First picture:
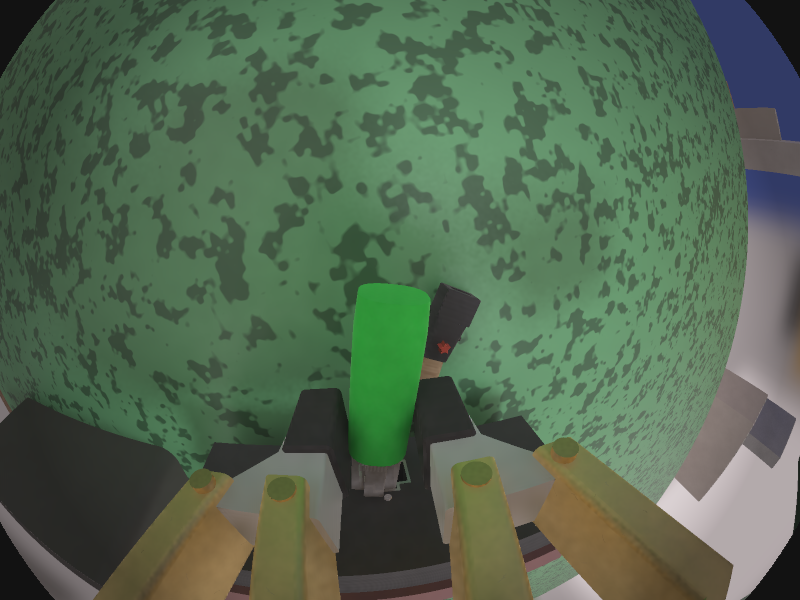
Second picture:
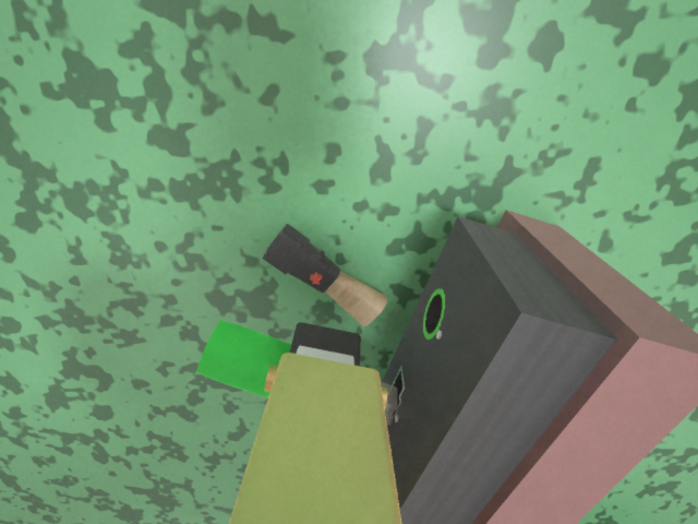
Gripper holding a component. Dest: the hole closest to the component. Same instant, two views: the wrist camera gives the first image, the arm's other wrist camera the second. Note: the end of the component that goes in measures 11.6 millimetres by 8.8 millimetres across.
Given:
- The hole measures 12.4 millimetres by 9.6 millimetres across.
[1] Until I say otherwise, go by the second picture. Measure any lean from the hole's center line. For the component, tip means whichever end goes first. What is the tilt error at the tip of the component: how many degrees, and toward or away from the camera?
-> 5.2° away from the camera

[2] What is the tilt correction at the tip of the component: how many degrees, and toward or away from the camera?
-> 5.2° toward the camera

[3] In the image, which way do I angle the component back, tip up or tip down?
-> Tip up

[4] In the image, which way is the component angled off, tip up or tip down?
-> Tip down

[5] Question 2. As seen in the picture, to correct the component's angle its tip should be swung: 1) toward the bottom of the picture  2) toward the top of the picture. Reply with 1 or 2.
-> 2

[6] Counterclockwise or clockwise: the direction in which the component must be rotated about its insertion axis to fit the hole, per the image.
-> counterclockwise

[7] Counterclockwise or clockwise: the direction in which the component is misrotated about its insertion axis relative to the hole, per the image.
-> clockwise

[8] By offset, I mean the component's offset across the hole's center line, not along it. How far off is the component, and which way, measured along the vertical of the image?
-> 5 mm toward the bottom

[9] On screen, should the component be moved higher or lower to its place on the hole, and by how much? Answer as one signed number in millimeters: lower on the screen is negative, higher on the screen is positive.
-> +5 mm
